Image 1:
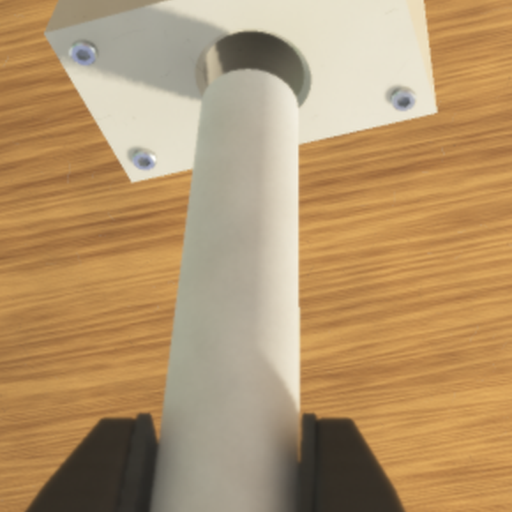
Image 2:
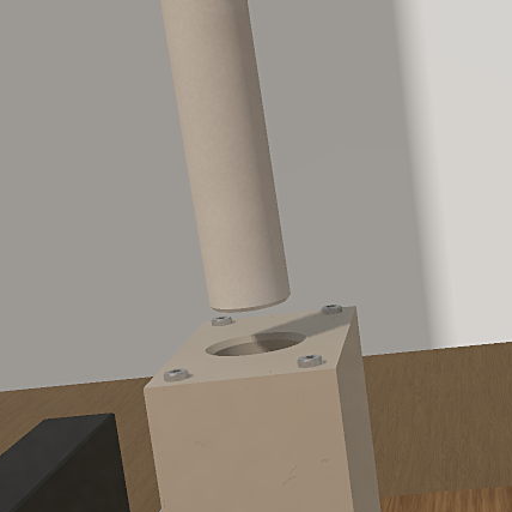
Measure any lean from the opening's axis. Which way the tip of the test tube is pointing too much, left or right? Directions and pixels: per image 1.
It points too much to the left.

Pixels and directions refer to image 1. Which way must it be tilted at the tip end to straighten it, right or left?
right
